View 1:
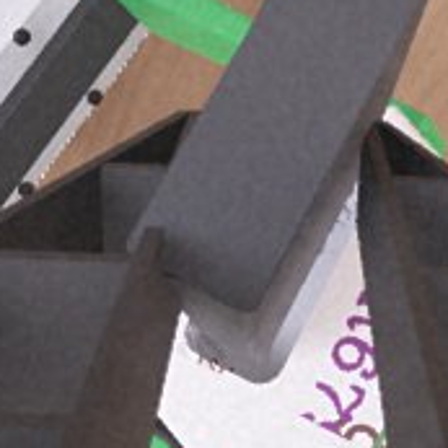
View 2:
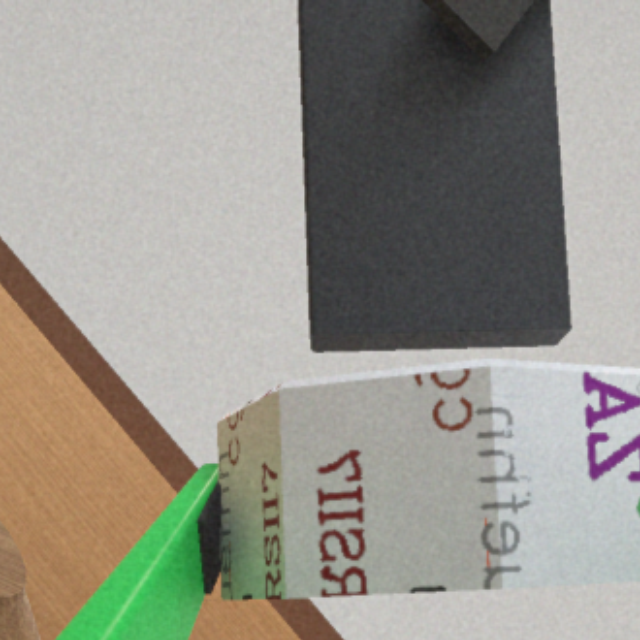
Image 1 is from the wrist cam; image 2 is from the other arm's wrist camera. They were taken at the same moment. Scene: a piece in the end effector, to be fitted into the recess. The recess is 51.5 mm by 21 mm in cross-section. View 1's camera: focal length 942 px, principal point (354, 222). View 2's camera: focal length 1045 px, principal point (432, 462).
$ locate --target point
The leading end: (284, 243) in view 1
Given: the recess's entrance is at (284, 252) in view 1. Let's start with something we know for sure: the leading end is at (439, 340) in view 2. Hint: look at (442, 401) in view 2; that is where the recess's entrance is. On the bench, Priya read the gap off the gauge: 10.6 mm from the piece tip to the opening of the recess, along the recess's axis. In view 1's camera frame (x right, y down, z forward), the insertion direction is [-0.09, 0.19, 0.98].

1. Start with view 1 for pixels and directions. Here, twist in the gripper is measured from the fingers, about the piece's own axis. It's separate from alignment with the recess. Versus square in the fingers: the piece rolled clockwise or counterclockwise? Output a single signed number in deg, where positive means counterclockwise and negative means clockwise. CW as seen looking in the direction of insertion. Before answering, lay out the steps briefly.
Across its leading end, its midline runs from (253, 227) to (316, 259)
Square in the fingers, that would run from (248, 241) to (320, 244)
So it's rolled about 25° clockwise
Final answer: -25
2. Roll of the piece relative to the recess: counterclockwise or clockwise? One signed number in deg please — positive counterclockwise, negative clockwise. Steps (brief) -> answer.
Across its leading end, its midline runs from (253, 227) to (316, 259)
Matched to the recess, that would run from (253, 227) to (316, 259)
So it's rolled about 0°
Final answer: 0
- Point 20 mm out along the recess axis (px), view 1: (285, 234)
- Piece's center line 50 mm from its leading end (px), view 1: (289, 180)
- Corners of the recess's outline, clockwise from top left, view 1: (296, 119), (387, 166), (270, 393), (174, 344)
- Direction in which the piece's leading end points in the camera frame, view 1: [-0.09, 0.19, 0.98]
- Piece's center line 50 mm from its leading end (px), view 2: (425, 64)
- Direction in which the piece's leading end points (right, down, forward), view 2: [0.05, 0.99, -0.11]
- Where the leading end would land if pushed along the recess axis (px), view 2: (442, 401)
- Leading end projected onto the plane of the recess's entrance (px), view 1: (284, 252)
